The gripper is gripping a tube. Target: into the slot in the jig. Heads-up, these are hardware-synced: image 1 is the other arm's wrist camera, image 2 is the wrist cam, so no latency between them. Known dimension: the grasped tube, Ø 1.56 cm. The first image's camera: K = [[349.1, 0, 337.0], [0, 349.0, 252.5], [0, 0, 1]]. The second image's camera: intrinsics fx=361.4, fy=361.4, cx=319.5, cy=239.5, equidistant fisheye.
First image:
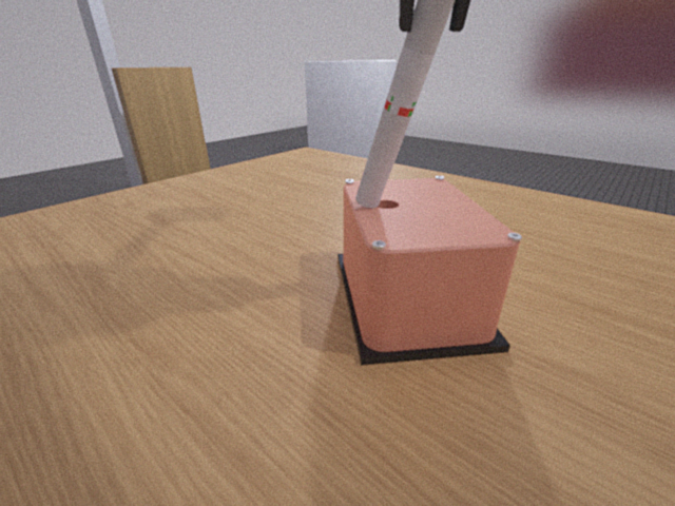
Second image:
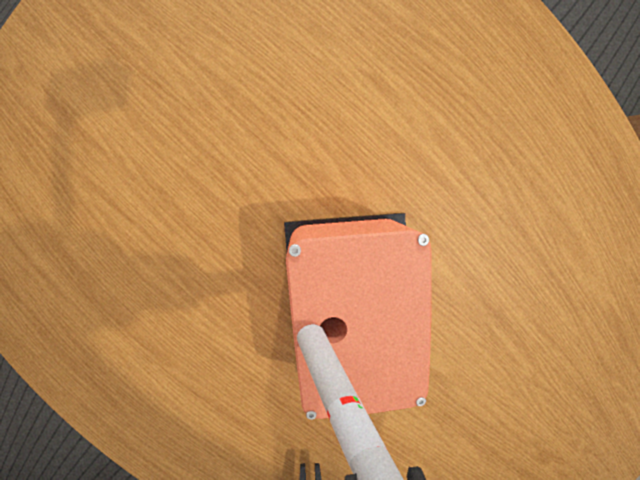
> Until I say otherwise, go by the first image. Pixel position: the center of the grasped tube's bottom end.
(366, 202)
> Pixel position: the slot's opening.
(386, 204)
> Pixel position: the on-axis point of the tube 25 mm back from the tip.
(378, 166)
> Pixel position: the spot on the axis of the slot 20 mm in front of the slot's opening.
(388, 173)
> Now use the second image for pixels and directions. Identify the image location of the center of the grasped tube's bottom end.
(310, 335)
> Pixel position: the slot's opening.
(333, 330)
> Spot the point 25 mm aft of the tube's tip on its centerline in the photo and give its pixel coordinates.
(322, 362)
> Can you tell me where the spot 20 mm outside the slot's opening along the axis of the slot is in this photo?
(336, 345)
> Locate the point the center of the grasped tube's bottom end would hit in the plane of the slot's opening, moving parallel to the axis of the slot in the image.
(310, 333)
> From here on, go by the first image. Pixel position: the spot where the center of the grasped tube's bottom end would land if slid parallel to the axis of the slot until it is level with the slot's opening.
(366, 205)
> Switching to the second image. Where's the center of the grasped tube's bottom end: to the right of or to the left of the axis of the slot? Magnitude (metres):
0.013 m left
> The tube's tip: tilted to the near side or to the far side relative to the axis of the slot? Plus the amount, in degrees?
13.6° to the near side
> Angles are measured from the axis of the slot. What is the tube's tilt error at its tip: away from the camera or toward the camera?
The tip is off by 13.6° toward the camera.
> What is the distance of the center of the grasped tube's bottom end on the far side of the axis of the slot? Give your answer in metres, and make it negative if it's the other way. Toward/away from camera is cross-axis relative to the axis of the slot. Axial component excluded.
0.000
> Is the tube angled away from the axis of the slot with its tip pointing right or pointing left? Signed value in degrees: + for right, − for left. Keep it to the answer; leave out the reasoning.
-12.2
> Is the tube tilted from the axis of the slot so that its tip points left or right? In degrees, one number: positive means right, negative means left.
-12.2
